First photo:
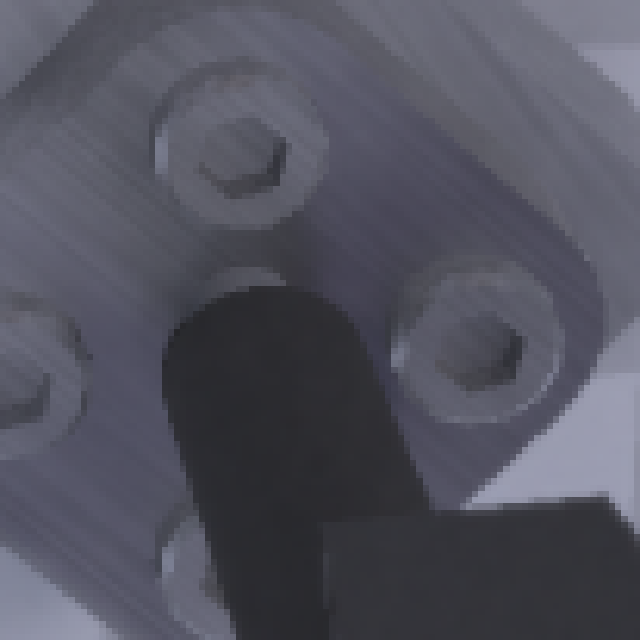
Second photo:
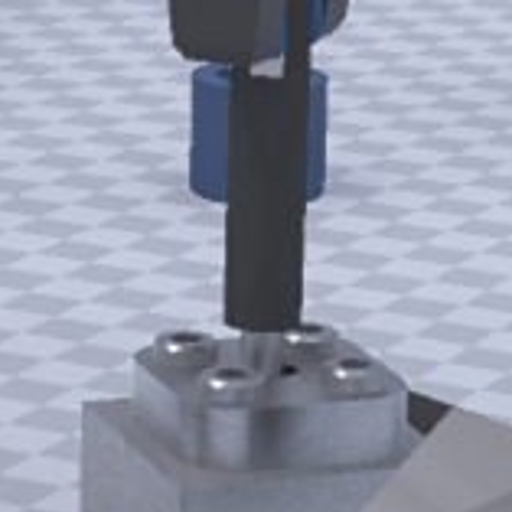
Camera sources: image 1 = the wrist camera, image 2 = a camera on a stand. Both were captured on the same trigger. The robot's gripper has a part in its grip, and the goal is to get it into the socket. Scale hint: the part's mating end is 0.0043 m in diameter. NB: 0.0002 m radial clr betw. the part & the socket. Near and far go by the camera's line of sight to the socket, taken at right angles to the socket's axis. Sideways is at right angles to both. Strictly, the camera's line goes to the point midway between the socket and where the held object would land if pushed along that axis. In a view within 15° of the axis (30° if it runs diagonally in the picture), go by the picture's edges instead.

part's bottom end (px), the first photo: x=241, y=312
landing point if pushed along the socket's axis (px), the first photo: x=240, y=309
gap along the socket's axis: 0.2 mm
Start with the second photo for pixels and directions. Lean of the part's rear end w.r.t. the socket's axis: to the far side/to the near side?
far side
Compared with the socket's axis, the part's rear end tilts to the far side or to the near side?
far side
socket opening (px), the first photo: x=221, y=358
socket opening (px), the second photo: x=276, y=369
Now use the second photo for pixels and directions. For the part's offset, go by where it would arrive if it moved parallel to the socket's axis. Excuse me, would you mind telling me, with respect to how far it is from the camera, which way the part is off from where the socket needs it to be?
Too near the camera
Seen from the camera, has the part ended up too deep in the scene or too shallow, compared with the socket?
Too shallow
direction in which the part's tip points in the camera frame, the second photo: [-0.06, 0.94, 0.35]
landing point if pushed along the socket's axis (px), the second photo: x=260, y=374
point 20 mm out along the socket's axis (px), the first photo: x=313, y=628
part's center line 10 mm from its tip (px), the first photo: x=289, y=445
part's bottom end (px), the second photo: x=260, y=371
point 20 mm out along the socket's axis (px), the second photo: x=281, y=177
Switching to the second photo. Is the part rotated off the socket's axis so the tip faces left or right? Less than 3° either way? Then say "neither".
neither
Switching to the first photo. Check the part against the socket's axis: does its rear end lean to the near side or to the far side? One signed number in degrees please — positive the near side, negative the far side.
-3
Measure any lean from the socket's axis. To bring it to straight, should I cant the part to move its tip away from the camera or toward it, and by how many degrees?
Tip away from the camera, 3°
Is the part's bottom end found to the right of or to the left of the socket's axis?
right
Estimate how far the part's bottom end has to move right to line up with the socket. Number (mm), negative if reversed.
-1.4
